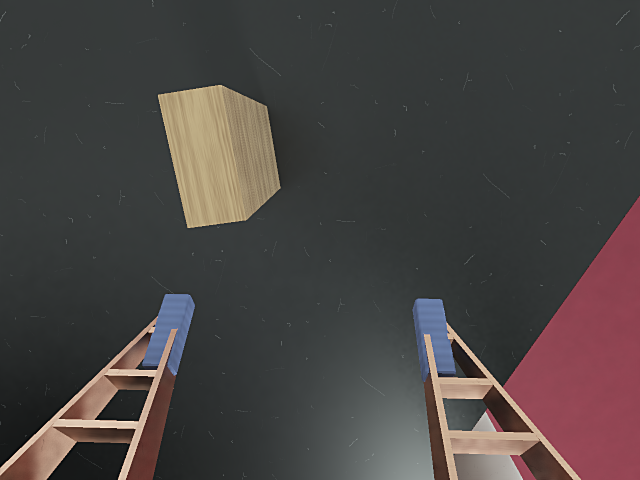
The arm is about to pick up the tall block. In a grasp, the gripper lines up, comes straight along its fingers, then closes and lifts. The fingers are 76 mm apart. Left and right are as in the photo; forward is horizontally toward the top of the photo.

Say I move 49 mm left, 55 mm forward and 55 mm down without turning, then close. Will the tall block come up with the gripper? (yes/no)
yes

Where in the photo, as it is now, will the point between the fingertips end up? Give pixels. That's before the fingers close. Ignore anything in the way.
[201, 137]

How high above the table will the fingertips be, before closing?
126 mm

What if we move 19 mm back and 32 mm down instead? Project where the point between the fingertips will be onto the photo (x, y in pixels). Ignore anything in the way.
[308, 314]

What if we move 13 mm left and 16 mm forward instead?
[263, 257]
